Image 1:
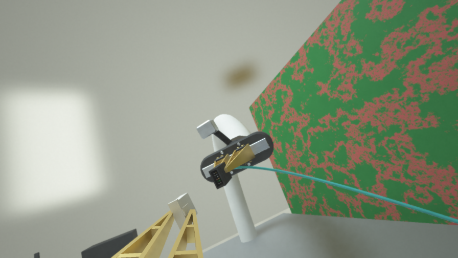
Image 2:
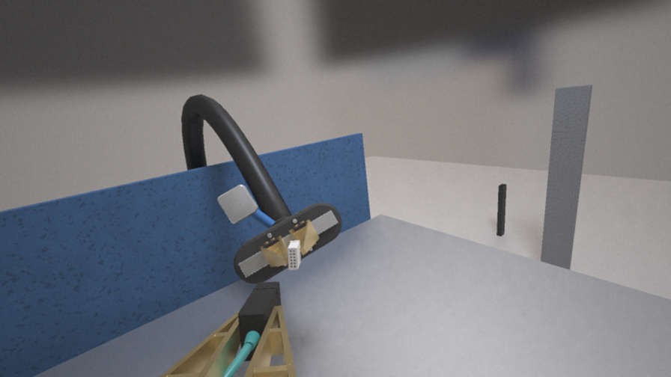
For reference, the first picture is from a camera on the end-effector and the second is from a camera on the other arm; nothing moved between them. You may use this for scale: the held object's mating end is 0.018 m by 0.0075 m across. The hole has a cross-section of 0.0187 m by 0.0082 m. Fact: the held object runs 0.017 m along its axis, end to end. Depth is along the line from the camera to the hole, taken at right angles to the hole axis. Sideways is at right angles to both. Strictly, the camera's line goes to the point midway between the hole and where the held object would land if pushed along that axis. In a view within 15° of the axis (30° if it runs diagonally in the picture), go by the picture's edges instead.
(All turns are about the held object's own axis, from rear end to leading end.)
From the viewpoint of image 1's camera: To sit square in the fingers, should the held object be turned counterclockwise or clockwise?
Clockwise
